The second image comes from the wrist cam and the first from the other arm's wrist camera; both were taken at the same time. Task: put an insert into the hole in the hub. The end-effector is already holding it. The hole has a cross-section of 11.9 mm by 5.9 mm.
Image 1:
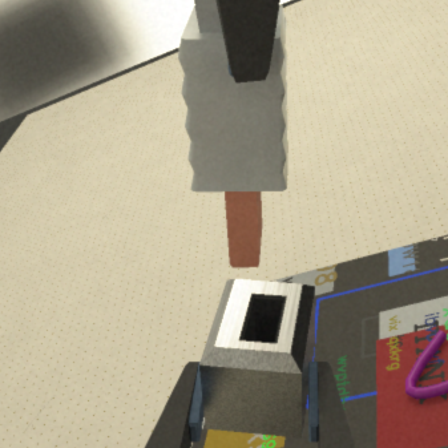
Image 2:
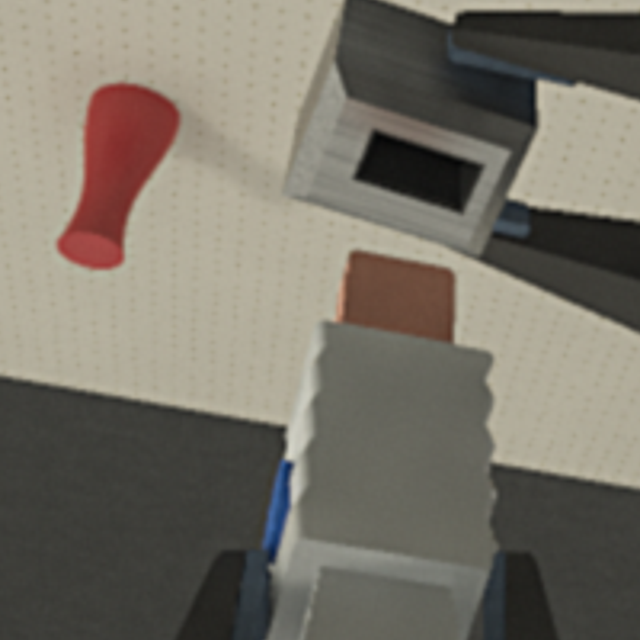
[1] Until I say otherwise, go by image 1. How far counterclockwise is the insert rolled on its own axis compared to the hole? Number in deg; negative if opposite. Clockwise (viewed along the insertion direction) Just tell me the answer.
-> +7

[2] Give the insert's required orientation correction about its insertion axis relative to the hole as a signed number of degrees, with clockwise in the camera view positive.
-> 7°

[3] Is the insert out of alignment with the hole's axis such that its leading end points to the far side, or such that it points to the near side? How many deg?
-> Far side, 1°

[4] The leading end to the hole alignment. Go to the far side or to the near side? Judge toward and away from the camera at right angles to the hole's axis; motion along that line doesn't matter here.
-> Near side

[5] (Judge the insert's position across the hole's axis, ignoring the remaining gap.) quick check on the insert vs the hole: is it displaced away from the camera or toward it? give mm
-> away from the camera, 1.1 mm

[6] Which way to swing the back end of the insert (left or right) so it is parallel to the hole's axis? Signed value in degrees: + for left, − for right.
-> 0
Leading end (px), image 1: [246, 250]
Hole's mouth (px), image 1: [263, 317]
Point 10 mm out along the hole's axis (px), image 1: [262, 276]
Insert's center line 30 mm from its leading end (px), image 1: [238, 101]
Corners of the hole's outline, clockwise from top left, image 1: [253, 295], [283, 297], [274, 341], [242, 338]
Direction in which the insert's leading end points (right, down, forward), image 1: [0.00, 0.87, 0.49]
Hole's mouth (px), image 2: [418, 172]
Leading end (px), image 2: [397, 275]
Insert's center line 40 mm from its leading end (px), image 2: [376, 580]
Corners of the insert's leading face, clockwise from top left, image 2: [355, 249], [448, 267], [438, 301], [346, 283]
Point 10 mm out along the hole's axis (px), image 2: [414, 225]
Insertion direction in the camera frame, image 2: [0.00, -0.47, 0.88]
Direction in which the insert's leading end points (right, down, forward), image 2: [-0.02, -0.48, 0.88]
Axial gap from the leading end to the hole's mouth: 15.3 mm
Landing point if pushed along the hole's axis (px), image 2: [405, 189]
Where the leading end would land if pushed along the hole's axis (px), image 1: [250, 314]
